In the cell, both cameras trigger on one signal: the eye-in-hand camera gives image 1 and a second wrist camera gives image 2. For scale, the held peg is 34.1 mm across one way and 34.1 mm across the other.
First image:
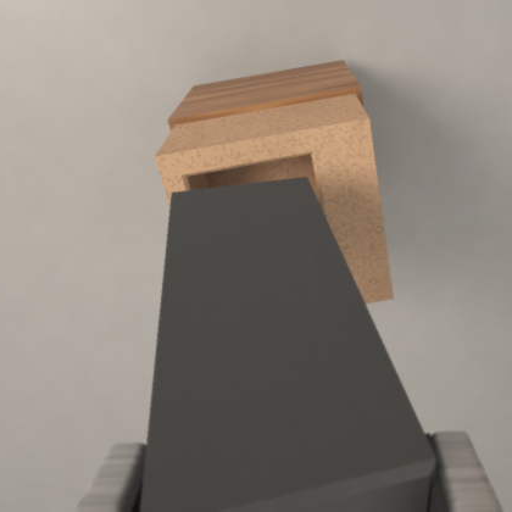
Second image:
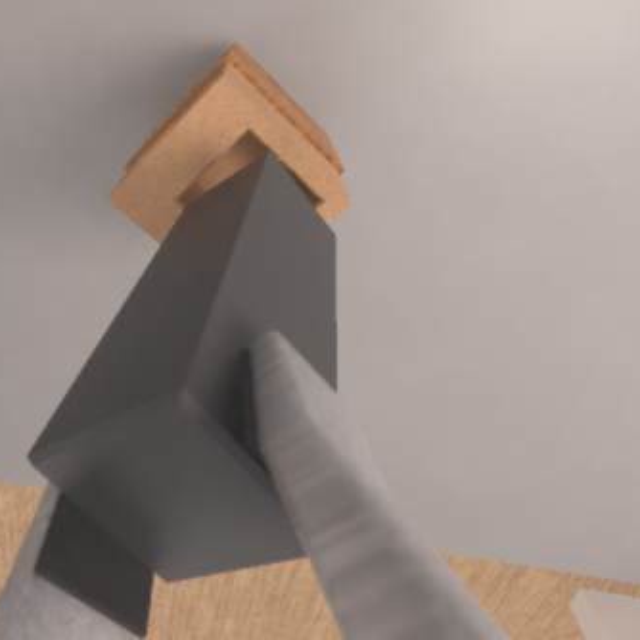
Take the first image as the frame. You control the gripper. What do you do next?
Swing the held peg's back end 9 degrees left, pivoting on its tip. Turn it 7 degrees counterclockwise, as seen from its back end. Shift the held peg 3.7 mm right and 1.4 mm away from the camera. Then push it straight in.
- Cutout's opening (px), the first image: (262, 222)
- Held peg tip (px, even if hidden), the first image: (246, 239)
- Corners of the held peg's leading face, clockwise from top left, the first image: (177, 193), (302, 179), (307, 278), (194, 296)
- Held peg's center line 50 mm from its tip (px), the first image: (269, 377)
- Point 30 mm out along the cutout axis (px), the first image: (257, 277)
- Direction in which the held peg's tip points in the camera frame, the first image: [-0.24, -0.42, 0.88]
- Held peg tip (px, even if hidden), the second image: (259, 218)
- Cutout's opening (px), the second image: (248, 200)
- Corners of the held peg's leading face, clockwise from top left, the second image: (191, 204), (269, 153), (330, 232), (251, 274)
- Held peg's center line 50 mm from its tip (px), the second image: (225, 332)
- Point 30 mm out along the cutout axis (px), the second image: (245, 245)
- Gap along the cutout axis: 13.8 mm
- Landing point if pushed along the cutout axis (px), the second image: (259, 199)
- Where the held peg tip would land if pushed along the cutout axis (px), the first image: (249, 216)
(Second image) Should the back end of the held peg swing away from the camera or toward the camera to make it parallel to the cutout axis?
Toward
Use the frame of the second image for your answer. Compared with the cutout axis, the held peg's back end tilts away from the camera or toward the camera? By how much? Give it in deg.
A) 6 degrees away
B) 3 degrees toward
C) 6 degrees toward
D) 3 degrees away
D
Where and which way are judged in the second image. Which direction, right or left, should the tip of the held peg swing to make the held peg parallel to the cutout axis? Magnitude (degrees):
Left, 8 degrees
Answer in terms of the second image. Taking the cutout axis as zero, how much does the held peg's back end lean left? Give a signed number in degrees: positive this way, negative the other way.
8
